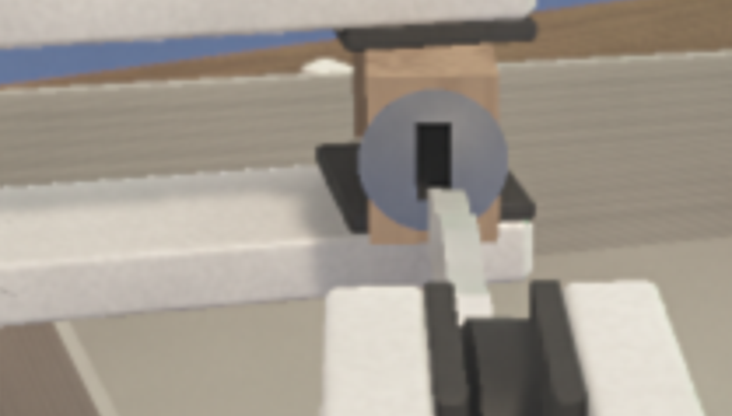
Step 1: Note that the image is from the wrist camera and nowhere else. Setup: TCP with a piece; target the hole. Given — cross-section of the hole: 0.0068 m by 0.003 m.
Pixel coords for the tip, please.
x=445, y=200
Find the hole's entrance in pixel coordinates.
x=433, y=161
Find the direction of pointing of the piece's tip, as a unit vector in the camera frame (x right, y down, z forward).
[-0.09, -0.49, 0.87]
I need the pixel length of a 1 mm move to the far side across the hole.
11.4
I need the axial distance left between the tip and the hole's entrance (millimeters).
5.8 mm
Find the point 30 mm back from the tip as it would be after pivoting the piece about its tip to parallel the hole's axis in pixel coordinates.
x=464, y=353
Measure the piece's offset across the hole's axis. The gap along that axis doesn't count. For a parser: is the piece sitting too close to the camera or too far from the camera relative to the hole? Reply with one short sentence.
It is too far from the camera.
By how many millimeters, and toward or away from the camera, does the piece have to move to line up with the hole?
1.5 mm toward the camera.
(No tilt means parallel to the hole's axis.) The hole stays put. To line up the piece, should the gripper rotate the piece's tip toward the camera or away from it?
Rotate the tip 6° away from the camera.
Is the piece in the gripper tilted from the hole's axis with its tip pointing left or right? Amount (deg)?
left, 1°
